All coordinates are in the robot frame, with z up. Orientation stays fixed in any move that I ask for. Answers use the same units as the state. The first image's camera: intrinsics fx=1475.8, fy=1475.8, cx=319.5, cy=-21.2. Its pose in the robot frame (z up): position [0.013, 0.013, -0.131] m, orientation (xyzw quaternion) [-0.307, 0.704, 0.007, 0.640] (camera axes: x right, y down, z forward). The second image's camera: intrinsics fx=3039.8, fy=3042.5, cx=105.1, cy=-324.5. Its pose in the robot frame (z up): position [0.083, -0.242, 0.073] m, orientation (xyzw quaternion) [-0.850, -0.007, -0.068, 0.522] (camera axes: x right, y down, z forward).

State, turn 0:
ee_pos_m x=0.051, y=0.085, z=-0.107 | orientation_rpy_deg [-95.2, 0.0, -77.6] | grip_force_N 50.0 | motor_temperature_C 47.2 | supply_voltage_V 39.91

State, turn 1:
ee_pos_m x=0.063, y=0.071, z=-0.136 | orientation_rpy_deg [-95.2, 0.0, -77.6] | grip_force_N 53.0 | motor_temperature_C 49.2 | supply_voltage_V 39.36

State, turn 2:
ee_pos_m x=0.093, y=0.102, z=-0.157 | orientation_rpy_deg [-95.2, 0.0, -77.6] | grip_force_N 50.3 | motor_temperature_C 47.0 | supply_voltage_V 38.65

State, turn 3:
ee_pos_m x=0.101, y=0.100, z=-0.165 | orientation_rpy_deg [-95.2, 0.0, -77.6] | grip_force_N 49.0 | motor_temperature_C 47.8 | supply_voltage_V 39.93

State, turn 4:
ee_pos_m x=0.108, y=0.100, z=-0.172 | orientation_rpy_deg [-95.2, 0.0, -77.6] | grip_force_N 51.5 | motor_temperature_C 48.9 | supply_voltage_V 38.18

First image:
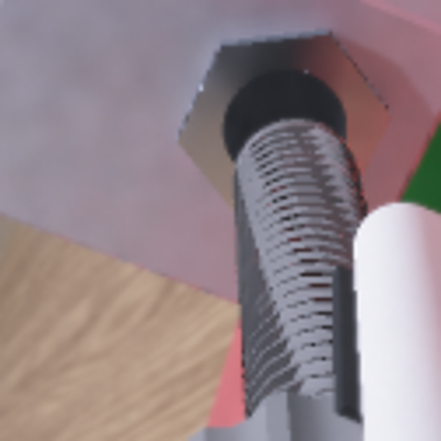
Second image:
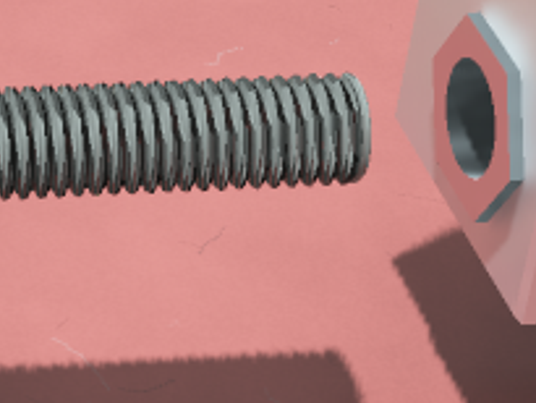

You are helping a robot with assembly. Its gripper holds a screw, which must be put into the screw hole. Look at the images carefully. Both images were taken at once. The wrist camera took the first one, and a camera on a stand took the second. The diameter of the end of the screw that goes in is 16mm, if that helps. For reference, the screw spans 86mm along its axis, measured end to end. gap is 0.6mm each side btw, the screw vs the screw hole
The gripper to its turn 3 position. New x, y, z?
x=0.101, y=0.100, z=-0.165
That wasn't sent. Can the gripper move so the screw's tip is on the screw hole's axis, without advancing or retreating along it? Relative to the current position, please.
x=0.000, y=0.001, z=0.000
